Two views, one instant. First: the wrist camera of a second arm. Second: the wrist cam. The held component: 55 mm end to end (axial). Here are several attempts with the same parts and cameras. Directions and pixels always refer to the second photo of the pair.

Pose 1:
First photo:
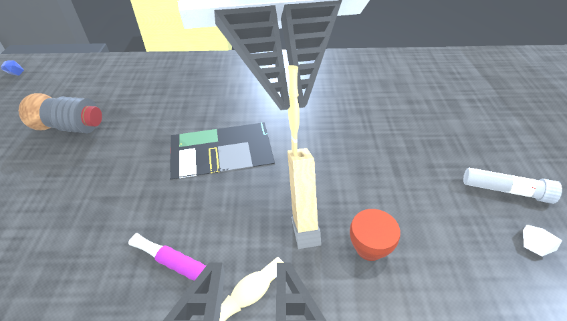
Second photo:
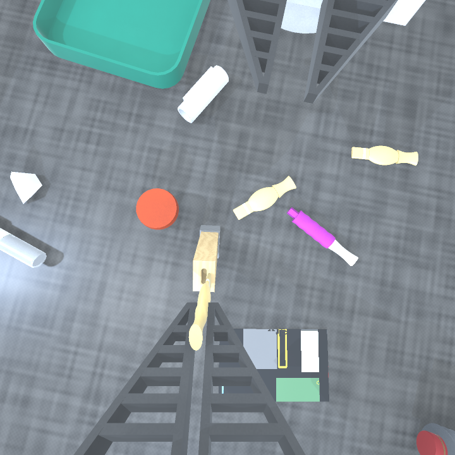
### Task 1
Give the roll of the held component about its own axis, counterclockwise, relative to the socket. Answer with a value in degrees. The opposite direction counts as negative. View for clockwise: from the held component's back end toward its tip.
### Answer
+3
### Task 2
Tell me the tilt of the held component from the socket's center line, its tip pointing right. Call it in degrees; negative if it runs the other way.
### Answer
+3
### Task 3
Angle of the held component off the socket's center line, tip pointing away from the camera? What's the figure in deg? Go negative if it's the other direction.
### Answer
+5
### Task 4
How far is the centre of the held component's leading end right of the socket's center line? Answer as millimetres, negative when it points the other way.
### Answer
+3.7

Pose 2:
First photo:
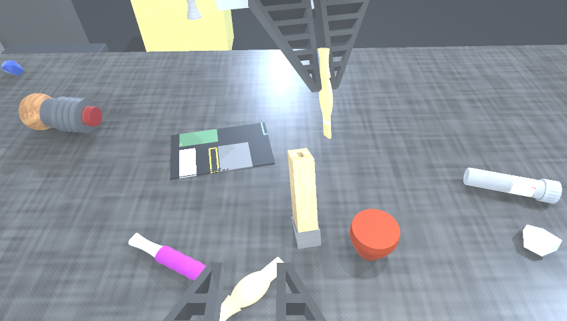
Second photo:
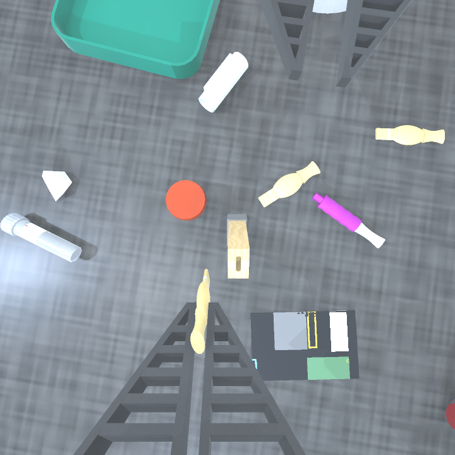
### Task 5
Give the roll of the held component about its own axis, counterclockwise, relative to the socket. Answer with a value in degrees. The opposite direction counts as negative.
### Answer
+8
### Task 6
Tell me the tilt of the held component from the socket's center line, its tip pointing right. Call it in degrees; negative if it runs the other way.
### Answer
-1
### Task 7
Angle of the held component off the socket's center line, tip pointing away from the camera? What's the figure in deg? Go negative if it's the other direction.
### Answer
+3
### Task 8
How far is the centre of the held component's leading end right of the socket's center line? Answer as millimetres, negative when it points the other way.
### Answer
-19.1

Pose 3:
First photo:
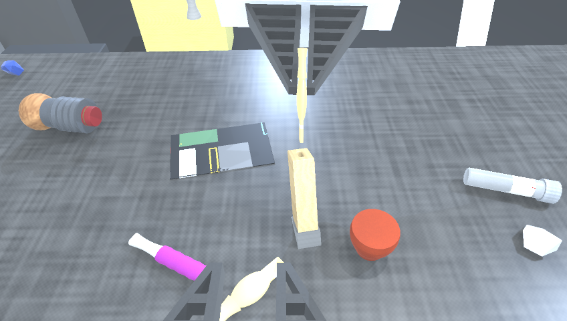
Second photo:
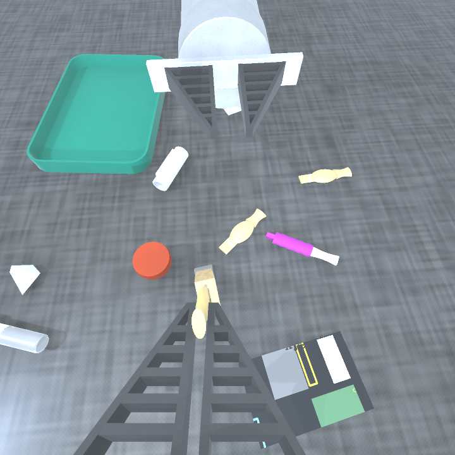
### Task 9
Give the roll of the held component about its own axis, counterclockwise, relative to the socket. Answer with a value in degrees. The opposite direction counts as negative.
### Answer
-5
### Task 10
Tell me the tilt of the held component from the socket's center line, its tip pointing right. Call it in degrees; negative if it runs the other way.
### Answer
+5
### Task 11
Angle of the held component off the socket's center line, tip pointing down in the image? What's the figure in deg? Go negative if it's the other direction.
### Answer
-1
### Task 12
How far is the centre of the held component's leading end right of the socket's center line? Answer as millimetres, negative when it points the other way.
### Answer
-1.3

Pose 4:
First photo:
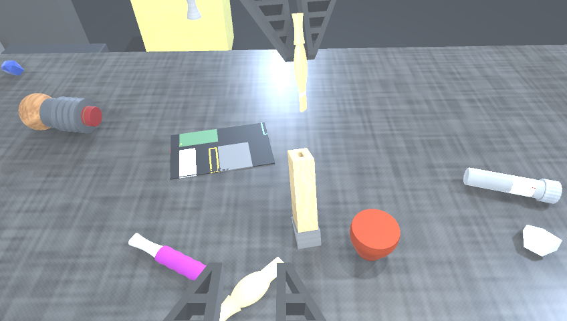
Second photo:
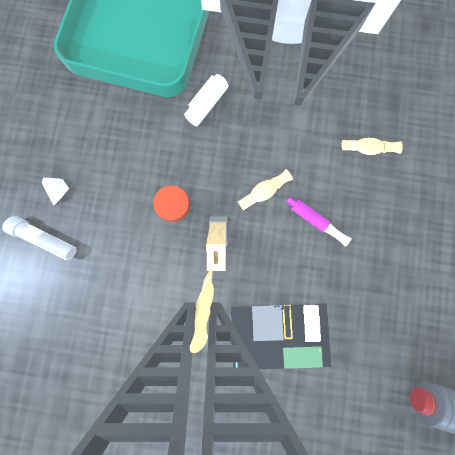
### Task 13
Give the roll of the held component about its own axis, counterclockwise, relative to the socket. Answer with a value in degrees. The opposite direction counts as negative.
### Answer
-28
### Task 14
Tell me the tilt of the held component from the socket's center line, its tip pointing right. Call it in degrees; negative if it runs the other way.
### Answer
0
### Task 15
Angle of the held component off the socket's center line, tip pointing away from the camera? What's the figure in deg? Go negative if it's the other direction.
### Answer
0
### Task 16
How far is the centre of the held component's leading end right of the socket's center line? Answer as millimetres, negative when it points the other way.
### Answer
-3.9
